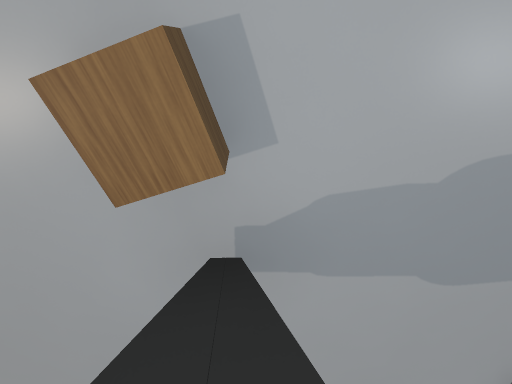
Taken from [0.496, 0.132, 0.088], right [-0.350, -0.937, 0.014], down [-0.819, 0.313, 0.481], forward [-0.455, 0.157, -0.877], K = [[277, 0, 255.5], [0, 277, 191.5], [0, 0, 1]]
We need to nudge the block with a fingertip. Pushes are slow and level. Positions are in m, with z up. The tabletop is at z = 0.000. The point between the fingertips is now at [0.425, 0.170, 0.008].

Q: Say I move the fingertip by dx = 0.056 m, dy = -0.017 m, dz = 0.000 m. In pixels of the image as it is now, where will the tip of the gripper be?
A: [205, 124]

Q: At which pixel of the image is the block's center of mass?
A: [146, 121]

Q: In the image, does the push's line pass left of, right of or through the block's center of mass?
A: Right of it

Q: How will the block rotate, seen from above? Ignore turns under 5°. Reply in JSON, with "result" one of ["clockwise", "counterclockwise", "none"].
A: {"result": "counterclockwise"}
